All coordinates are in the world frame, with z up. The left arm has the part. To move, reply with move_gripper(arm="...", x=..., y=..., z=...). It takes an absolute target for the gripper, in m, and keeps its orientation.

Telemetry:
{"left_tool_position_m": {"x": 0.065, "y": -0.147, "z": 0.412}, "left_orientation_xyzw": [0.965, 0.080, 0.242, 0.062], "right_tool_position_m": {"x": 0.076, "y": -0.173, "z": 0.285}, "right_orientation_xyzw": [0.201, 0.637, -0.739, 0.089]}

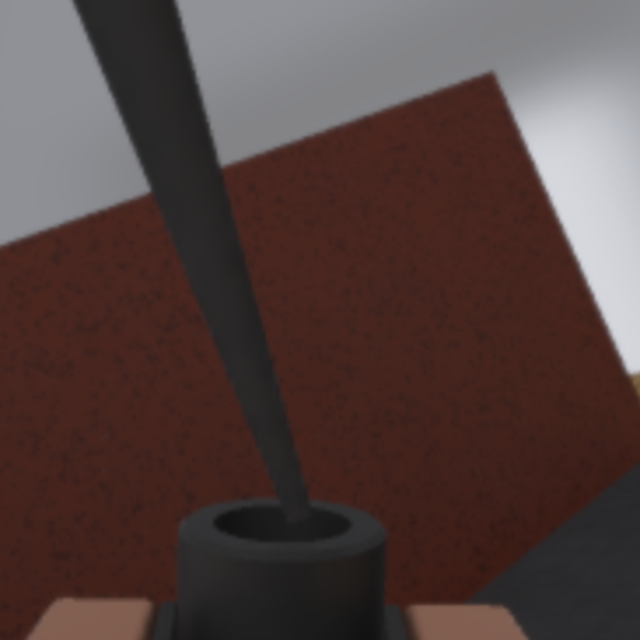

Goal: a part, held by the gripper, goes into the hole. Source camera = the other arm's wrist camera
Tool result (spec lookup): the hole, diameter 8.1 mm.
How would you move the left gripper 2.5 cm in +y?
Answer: move_gripper(arm="left", x=0.065, y=-0.122, z=0.412)
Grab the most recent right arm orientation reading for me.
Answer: [0.201, 0.637, -0.739, 0.089]
